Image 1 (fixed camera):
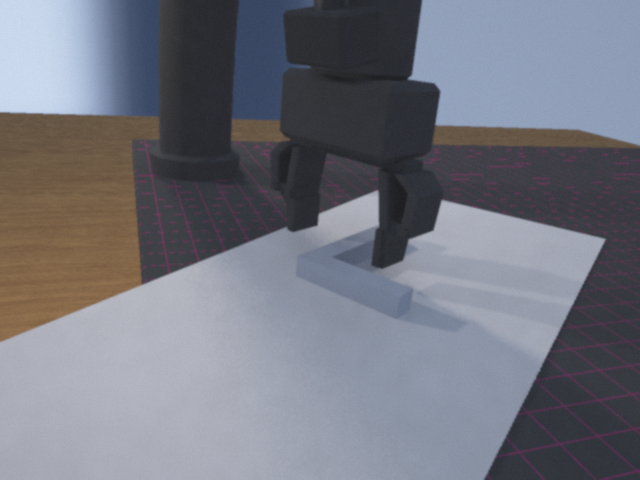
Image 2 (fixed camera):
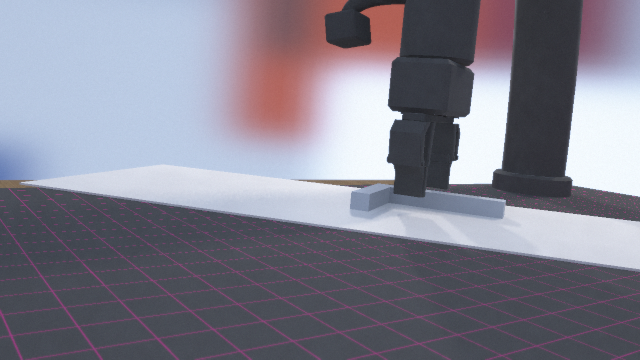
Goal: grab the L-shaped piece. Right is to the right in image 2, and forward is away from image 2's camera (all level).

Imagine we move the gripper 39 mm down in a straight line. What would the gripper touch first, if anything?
The table
